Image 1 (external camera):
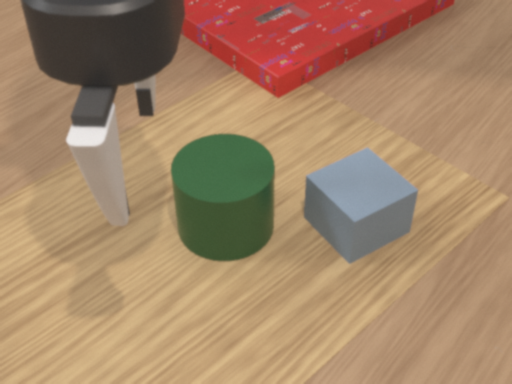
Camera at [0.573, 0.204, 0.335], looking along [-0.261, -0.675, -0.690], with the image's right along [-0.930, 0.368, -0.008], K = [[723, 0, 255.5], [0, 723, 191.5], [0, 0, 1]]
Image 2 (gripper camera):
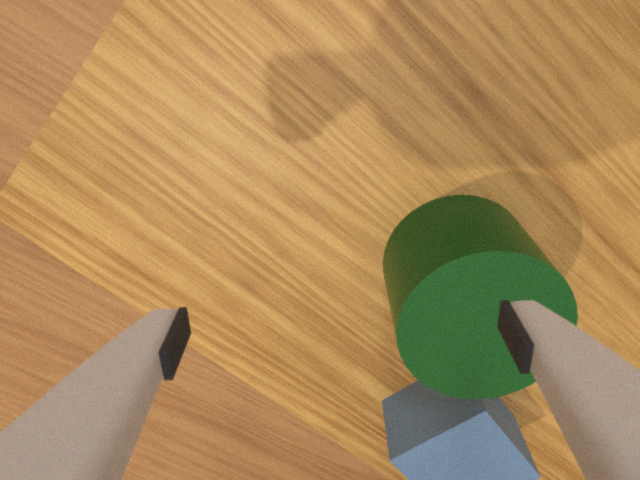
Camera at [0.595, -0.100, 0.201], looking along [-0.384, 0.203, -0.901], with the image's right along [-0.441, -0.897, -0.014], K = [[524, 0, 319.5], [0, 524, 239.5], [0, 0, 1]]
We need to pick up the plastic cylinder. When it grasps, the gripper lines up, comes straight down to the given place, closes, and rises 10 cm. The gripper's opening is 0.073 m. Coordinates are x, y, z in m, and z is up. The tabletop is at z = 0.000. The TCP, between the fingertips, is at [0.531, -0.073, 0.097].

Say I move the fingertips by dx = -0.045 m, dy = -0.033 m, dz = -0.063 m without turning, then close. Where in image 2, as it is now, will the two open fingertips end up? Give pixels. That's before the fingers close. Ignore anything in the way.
[372, 280] and [573, 275]

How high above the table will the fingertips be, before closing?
0.033 m

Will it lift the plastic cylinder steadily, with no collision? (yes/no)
yes

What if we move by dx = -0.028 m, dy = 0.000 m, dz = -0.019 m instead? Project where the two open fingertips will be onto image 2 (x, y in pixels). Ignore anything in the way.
[258, 354] and [510, 349]

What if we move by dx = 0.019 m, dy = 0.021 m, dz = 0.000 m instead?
[68, 291] and [383, 283]

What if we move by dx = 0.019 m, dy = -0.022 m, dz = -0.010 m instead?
[234, 200] and [550, 191]

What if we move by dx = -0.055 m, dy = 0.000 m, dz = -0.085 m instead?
[306, 302] and [479, 298]
